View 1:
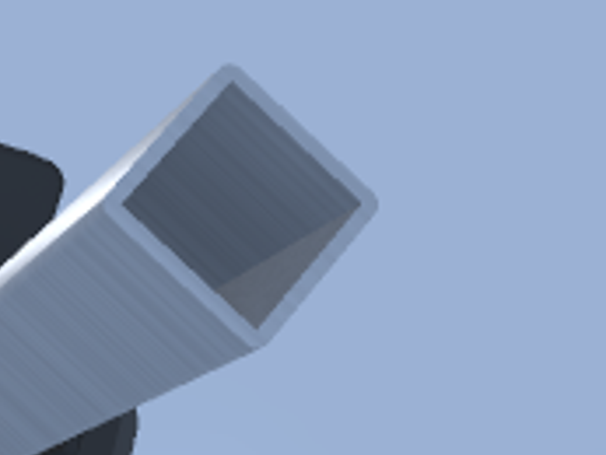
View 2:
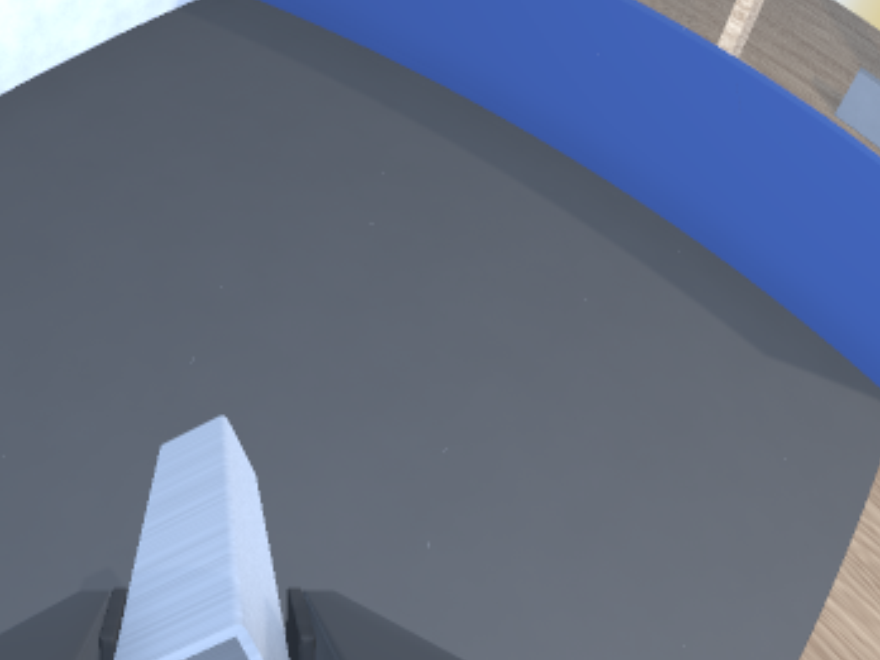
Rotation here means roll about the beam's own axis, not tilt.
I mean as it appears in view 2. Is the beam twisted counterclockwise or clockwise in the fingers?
counterclockwise
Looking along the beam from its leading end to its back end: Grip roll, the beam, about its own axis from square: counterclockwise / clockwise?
clockwise
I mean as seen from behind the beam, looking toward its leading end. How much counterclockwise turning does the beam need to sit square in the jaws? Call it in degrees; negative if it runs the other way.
-27
